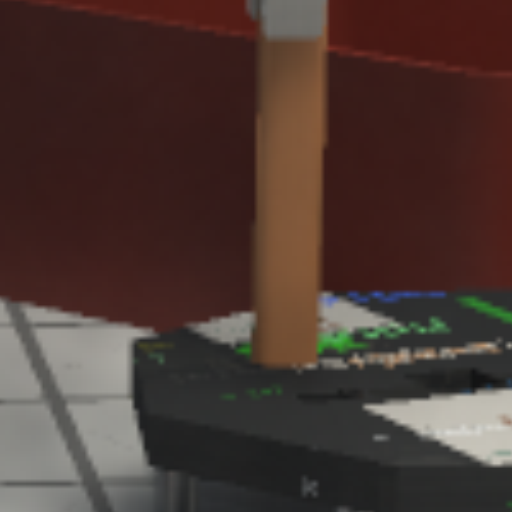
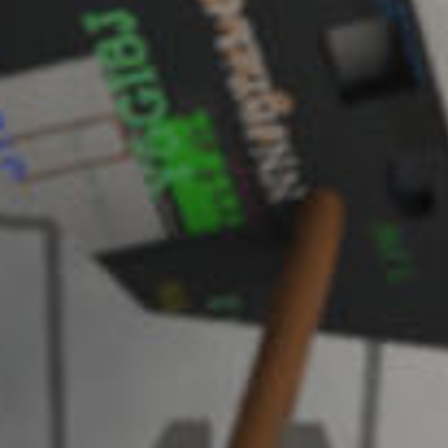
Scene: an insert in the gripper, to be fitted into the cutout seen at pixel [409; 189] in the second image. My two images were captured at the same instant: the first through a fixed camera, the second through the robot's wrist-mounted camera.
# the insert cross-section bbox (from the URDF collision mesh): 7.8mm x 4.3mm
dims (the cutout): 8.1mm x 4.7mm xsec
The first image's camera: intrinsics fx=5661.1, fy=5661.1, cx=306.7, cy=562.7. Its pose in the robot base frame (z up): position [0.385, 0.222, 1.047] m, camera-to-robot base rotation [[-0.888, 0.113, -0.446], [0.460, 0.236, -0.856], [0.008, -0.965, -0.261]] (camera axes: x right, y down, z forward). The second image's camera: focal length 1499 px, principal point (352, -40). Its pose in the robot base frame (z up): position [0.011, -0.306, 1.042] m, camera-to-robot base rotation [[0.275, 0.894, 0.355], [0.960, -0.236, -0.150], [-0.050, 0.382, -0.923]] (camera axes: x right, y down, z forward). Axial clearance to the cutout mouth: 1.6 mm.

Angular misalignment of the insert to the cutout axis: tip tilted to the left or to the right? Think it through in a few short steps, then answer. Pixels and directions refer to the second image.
Tip at (321, 219)
30 mm back along its center line: (274, 383)
If it were straight, that would be at (299, 393)
The difference has a component of 25.3 px to the left
At about 10.73 px/mm, that's 25.3 / 10.73 = 2.4 mm
Its rear end leans asin(2.4 / 30) = 5° that way, so its tip points to the right
=> Right
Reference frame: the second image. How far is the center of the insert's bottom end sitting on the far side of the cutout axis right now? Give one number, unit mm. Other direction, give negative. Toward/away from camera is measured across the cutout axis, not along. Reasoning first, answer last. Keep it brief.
The second image: tip at (321, 219), cutout at (409, 189)
The first image: tip at (284, 362), cutout at (328, 394)
Let g be the gap along the axis, d the offset away from the second image's camera, and s the offset to the right in the second image
s ≈ -9.5 mm
In the second image it looks 3.6 mm out along the axis: 0.52 g + 0.85 d + 0.05 s = 3.6
In the first image it looks 3.7 mm out along the axis: 0.97 g - 0.03 d - 0.23 s = 3.7
Solving: g = 1.7 mm, d = 3.8 mm
=> 3.8
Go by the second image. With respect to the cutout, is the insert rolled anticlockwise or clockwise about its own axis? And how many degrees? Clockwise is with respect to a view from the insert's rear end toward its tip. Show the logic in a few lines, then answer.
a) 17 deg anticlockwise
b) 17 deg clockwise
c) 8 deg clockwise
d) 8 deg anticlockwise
Across its tip, its midline runs from (302, 217) to (340, 221)
Matched to the cutout, that would run from (303, 222) to (339, 215)
So it's rolled about 17° clockwise
=> b
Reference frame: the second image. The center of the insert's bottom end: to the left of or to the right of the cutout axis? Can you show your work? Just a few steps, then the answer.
Tip at (321, 219), cutout at (409, 189)
Gap along the axis ≈ 1.6 mm
Pushed straight in, it lands at (322, 211)
Its miss has a component of 84.7 px to the left
Scale that way ≈ 8.92 px/mm
Offset = 84.7 / 8.92 = 9.5 mm
=> Left
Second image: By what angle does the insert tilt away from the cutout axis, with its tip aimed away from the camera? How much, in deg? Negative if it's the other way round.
2
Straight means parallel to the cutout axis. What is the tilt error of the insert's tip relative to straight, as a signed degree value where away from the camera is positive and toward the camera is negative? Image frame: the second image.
+2°
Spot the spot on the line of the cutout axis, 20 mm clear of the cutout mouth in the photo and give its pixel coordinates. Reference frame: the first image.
(329, 221)
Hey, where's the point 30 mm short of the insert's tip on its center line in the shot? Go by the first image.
(291, 101)
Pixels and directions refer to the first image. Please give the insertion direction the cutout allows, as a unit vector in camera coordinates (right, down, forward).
[-0.01, 0.97, 0.26]
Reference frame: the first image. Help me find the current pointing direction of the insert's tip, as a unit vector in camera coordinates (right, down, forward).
[-0.03, 0.98, 0.18]
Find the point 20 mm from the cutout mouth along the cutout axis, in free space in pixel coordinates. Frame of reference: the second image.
(406, 295)
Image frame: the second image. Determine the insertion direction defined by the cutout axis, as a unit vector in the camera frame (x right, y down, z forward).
[0.05, -0.38, 0.92]
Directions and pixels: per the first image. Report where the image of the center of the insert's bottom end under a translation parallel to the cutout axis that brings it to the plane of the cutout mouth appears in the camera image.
(284, 376)
